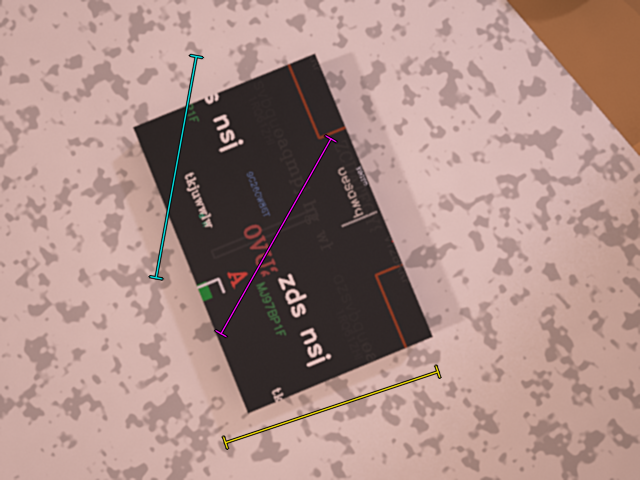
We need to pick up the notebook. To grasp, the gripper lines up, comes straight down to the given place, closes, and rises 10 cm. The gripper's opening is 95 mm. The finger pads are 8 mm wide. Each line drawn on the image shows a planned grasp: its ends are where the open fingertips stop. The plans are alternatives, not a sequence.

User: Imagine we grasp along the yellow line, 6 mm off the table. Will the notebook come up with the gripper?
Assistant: No

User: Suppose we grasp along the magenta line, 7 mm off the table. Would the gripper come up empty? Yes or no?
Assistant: Yes

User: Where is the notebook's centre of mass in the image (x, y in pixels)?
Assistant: (283, 231)
